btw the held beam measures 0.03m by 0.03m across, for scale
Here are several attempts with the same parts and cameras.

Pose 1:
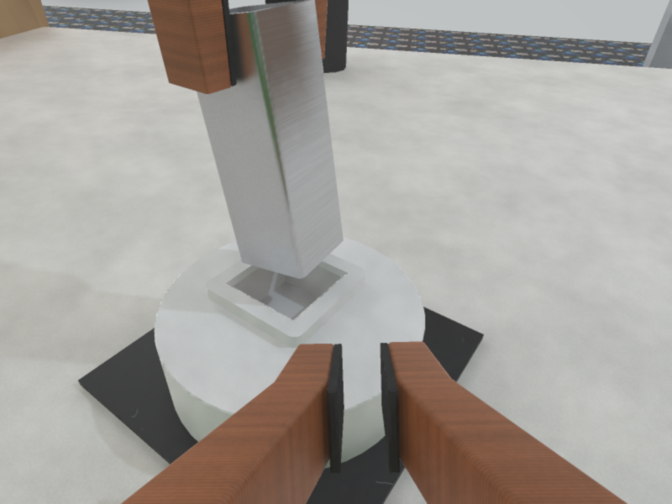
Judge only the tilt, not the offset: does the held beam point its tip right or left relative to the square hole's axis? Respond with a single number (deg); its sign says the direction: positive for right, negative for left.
7.5

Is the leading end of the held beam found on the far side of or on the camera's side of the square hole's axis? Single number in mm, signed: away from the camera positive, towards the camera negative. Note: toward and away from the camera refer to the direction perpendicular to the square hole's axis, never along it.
2.9

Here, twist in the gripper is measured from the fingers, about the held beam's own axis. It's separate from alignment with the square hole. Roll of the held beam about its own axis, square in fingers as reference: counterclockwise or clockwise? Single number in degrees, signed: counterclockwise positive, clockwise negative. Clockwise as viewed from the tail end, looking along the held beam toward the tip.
3.7

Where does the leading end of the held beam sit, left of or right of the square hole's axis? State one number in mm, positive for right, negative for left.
2.5
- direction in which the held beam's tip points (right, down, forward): [0.11, 0.84, 0.53]

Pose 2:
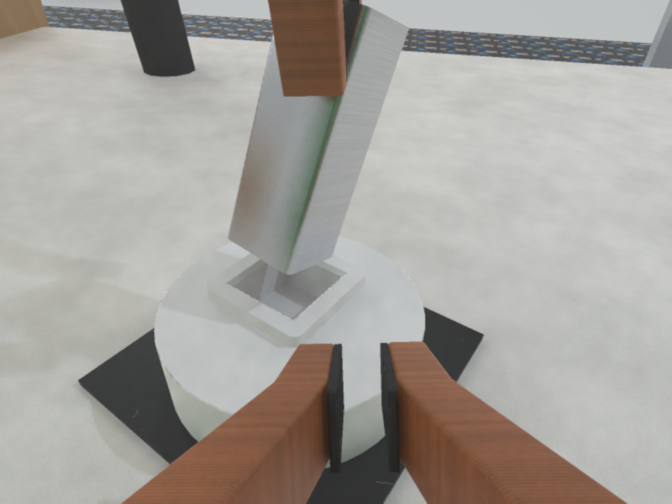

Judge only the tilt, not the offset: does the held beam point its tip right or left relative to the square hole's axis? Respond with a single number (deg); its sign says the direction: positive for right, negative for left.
-16.8

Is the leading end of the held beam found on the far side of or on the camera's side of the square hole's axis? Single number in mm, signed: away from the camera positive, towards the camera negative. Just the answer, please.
-0.9

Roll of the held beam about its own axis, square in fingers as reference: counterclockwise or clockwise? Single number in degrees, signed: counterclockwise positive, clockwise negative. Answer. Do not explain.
-29.5

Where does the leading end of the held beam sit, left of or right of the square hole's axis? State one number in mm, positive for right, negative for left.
-1.9
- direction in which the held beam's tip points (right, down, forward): [-0.30, 0.86, 0.41]

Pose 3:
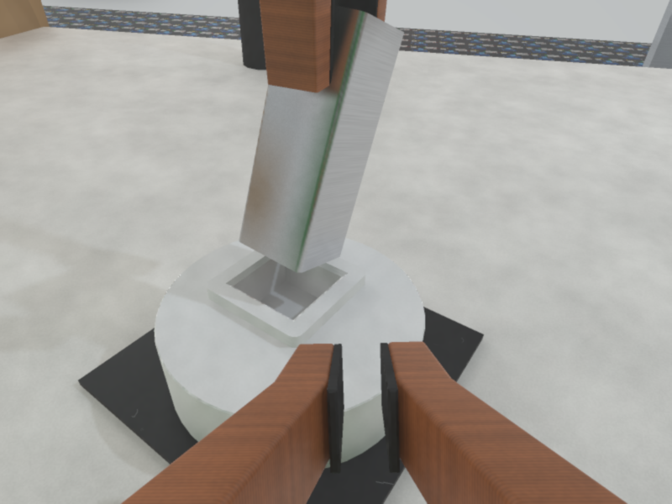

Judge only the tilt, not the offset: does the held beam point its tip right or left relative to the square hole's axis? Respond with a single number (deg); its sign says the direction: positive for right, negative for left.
-14.4

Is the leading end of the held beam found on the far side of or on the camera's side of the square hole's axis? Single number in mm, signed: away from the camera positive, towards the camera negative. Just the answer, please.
2.9

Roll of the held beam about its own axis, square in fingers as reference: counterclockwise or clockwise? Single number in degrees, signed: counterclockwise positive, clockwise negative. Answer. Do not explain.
-11.7

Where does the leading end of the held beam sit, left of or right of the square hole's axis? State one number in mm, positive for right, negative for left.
1.7
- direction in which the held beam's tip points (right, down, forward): [-0.25, 0.89, 0.37]

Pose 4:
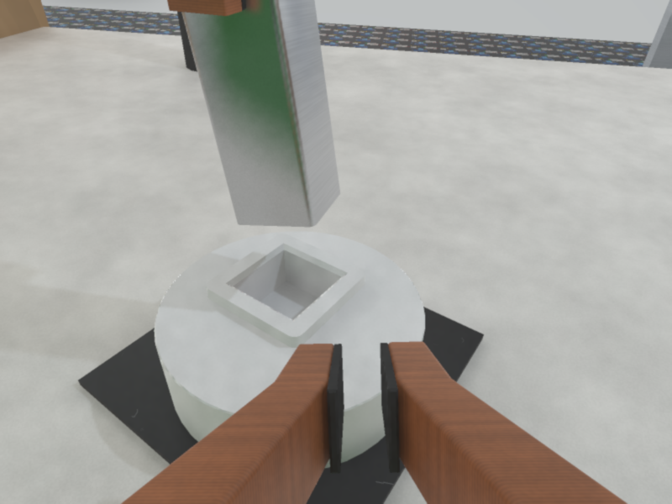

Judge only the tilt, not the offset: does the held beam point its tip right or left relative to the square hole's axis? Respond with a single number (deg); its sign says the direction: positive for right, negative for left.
8.2

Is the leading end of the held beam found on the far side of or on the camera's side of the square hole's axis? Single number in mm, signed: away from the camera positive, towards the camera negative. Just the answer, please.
2.9

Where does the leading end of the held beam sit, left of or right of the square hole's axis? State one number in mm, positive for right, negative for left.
2.2
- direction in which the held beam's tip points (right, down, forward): [0.13, 0.86, 0.49]

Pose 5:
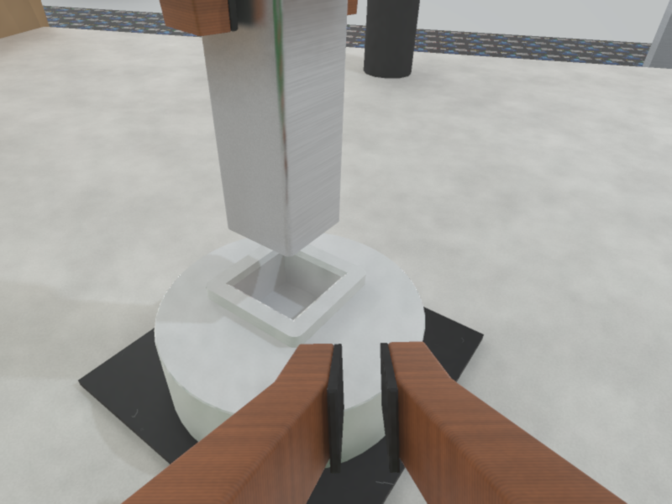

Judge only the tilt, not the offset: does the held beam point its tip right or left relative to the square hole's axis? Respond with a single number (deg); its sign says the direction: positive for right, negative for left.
0.0

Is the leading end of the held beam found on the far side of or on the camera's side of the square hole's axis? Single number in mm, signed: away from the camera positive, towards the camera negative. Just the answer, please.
-0.4

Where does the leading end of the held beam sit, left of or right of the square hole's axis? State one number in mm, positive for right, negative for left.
-0.3
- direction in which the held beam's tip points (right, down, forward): [-0.03, 0.80, 0.60]

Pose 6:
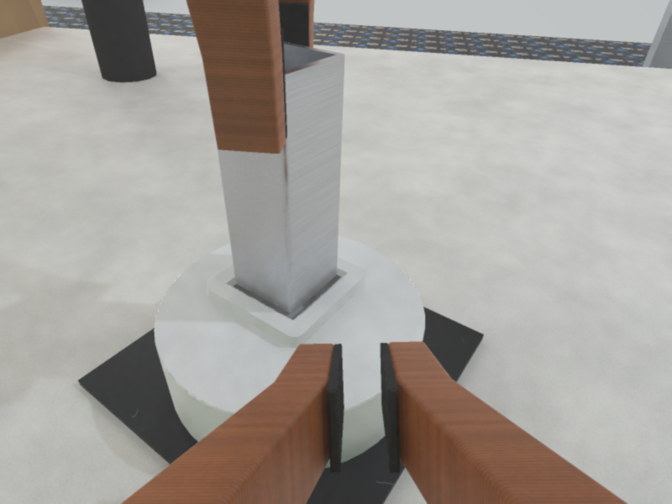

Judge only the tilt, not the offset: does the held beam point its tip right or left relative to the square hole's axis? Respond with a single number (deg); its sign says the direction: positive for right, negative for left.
0.1

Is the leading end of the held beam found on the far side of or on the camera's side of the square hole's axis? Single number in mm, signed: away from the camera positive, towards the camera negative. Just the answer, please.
0.3

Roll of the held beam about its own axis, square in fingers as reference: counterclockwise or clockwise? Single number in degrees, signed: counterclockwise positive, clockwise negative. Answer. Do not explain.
-29.5

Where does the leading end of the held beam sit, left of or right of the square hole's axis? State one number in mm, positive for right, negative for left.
-0.3
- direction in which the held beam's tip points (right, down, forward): [-0.03, 0.80, 0.60]

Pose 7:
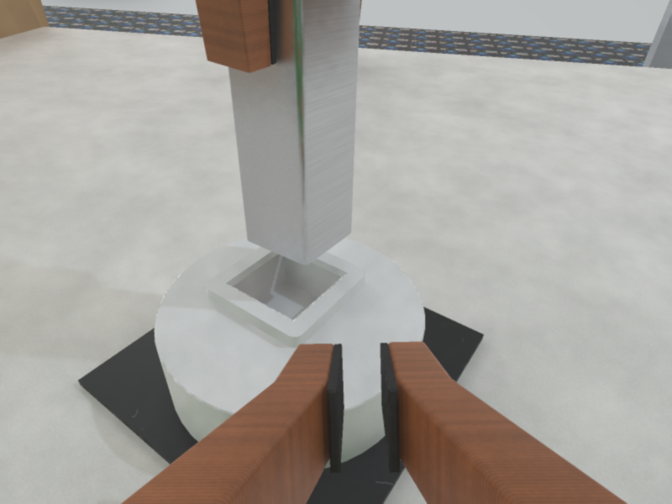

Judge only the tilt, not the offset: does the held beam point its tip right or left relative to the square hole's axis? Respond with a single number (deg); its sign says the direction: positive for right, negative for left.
0.5

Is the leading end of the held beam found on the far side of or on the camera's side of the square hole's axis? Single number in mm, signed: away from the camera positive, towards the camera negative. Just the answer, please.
5.0

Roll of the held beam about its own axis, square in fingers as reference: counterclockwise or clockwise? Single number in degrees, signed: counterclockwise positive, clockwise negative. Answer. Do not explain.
0.1

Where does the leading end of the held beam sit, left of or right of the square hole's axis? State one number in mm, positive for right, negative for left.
5.3
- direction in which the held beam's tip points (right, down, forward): [-0.02, 0.84, 0.55]
